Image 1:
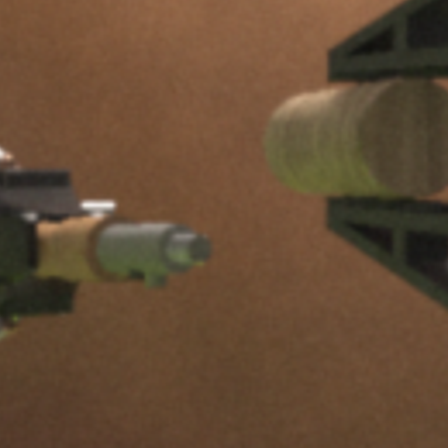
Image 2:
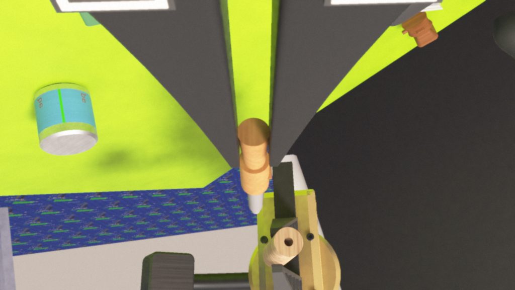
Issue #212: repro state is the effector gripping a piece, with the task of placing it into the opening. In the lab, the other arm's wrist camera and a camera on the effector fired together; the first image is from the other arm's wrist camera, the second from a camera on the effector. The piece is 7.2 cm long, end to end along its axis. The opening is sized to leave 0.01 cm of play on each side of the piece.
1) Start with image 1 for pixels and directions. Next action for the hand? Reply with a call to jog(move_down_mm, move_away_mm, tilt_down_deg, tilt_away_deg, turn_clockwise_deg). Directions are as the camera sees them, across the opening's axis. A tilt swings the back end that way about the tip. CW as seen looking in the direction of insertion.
jog(-14.9, 13.7, -4, 9, 0)
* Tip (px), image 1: (200, 248)
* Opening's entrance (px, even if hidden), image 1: (310, 144)
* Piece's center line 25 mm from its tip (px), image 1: (133, 249)
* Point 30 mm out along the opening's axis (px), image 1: (245, 148)
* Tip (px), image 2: (255, 210)
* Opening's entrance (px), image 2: (288, 241)
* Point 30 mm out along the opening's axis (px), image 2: (305, 225)
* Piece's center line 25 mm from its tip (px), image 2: (255, 189)
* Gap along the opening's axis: 2.3 mm
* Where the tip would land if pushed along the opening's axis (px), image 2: (255, 211)
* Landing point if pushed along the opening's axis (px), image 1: (204, 249)
